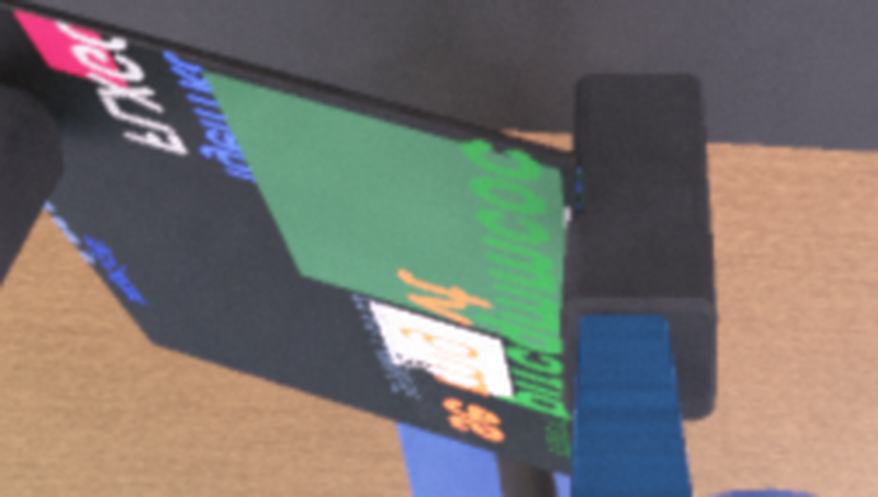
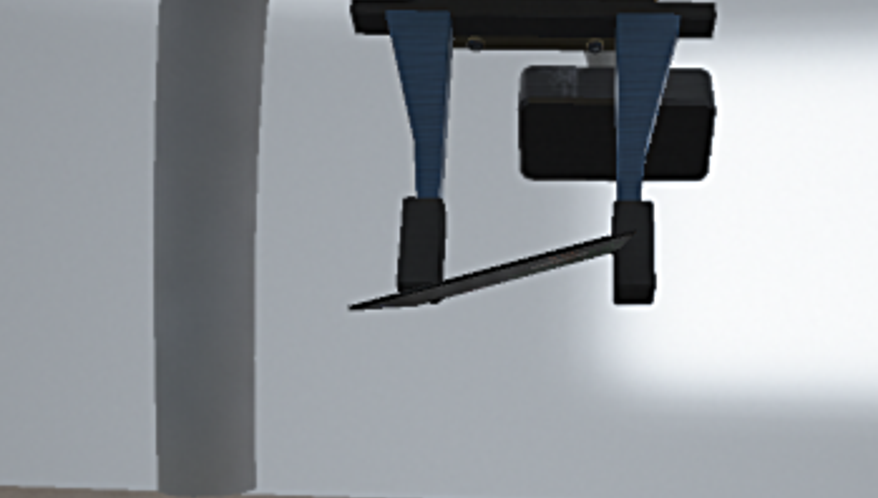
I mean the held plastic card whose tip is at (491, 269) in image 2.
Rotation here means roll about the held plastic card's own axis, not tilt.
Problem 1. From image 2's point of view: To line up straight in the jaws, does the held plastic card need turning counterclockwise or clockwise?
clockwise
